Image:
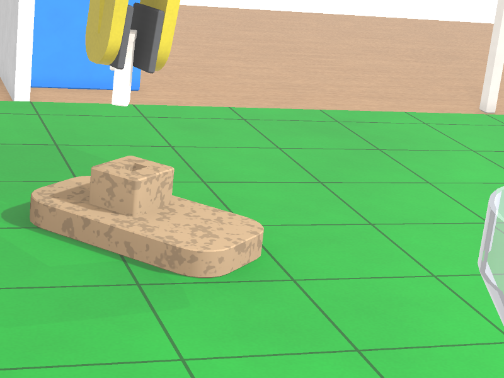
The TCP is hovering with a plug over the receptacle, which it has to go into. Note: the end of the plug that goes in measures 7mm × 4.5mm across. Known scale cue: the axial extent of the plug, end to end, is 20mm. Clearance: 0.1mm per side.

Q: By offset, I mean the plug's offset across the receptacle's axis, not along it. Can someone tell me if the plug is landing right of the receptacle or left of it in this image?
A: It's landing left of it.
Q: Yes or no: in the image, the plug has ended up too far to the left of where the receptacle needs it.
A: Yes
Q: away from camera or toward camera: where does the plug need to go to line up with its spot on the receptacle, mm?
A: away from camera, 2.2 mm
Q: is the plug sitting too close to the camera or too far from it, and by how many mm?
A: too close to the camera, 2.2 mm
